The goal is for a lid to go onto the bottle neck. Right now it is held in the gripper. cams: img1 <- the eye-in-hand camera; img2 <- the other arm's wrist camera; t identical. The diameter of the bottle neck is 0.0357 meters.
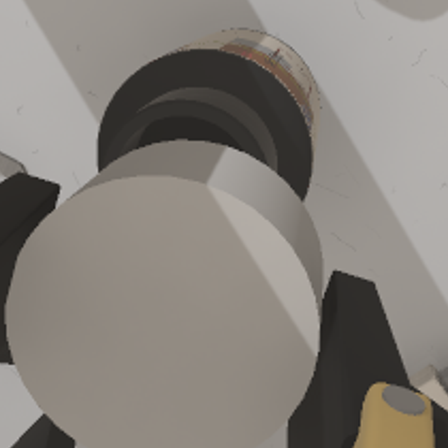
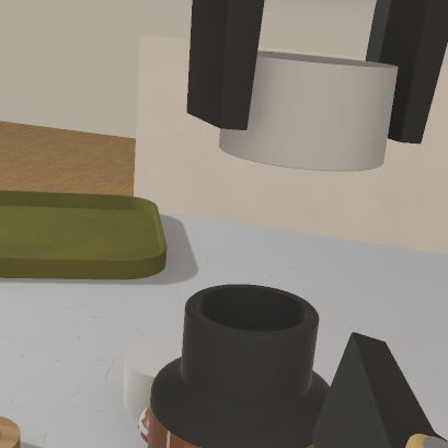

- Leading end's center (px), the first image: [191, 269]
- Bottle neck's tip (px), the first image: [183, 186]
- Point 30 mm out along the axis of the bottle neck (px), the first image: [151, 229]
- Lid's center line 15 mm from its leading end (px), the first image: [173, 305]
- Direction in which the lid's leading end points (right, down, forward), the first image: [0.06, -0.25, 0.97]
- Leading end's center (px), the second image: [300, 153]
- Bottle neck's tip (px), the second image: [252, 307]
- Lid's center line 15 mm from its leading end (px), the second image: [307, 93]
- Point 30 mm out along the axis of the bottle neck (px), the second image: [263, 198]
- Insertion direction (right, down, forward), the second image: [-0.09, 0.95, 0.30]
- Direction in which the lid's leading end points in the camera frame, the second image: [-0.09, 0.95, 0.30]
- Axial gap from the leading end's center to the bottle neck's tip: 41.4 mm
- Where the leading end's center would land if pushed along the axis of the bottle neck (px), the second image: [283, 304]
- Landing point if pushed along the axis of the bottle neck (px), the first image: [226, 200]
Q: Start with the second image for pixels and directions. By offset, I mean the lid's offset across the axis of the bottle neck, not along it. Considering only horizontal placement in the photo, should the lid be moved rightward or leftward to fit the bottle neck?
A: It should be moved leftward.
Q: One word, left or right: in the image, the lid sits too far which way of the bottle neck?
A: right
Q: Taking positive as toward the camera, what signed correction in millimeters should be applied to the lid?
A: +4.4 mm
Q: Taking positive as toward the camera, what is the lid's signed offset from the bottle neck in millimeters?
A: -4.4 mm
